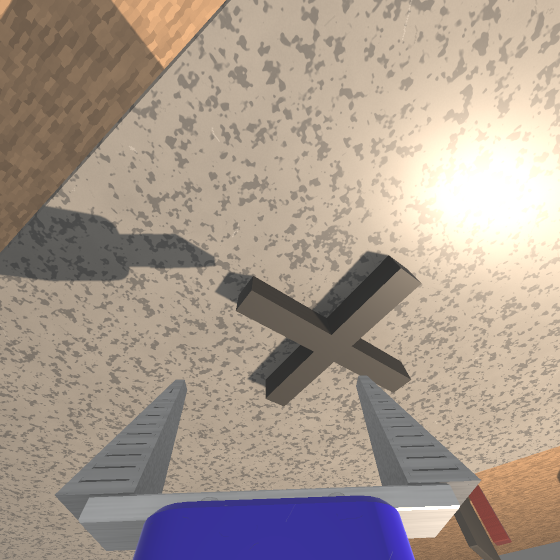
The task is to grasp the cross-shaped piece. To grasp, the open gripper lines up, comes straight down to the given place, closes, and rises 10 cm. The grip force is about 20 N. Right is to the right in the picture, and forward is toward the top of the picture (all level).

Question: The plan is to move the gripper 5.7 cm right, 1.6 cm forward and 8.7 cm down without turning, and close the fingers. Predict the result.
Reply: A finger hits the cross-shaped piece on the way in.
